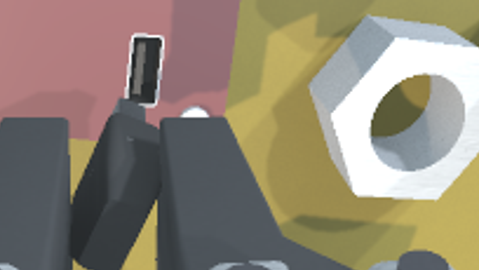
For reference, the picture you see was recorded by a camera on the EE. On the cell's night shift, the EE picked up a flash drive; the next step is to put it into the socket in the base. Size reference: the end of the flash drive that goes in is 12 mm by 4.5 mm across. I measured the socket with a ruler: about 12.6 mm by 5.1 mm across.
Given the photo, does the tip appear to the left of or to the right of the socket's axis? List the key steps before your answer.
Tip at [118, 133], socket at [144, 70]
Gap along the axis ≈ 15.2 mm
Pushed straight in, it lands at [117, 99]
Its miss has a component of 29.8 px left
Scale that way ≈ 5.62 px/mm
Offset = 29.8 / 5.62 = 5.3 mm
Answer: Left
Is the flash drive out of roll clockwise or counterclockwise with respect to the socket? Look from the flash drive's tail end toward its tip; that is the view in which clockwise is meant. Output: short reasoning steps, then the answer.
Across its tip, its midline runs from [105, 128] to [131, 138]
Matched to the socket, that would run from [104, 132] to [132, 134]
So it's rolled about 17° clockwise
Answer: Clockwise
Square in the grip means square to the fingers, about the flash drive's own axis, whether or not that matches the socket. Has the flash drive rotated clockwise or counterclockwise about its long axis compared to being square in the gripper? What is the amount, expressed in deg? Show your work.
Across its tip, its midline runs from [105, 128] to [131, 138]
Square in the fingers, that would run from [104, 133] to [132, 133]
So it's rolled about 22° clockwise
Answer: 22 degrees clockwise
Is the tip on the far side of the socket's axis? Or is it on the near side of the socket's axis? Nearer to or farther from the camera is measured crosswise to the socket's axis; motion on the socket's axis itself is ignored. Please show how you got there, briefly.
Tip at [118, 133], socket at [144, 70]
Gap along the axis ≈ 15.2 mm
Pushed straight in, it lands at [117, 99]
Its miss has a component of 26.3 px to the far side
Scale that way ≈ 5.27 px/mm
Offset = 26.3 / 5.27 = 5.0 mm
Answer: Far side
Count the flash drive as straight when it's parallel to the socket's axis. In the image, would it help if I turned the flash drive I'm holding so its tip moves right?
No
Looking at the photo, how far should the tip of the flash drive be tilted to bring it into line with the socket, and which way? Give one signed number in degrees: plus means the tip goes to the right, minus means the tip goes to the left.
-2°
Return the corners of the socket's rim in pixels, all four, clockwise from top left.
[133, 35], [162, 38], [154, 104], [126, 102]
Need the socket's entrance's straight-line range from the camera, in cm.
13.0 cm
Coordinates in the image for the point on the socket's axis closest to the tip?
[149, 101]
